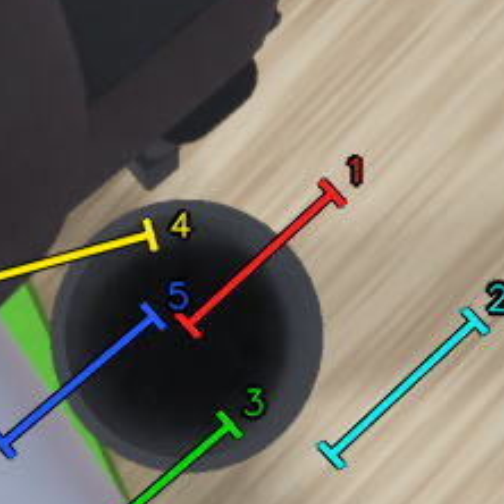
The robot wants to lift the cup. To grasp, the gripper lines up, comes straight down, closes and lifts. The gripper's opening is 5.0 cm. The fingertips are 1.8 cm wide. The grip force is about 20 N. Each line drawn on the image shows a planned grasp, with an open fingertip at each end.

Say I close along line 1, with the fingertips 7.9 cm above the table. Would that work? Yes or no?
Yes
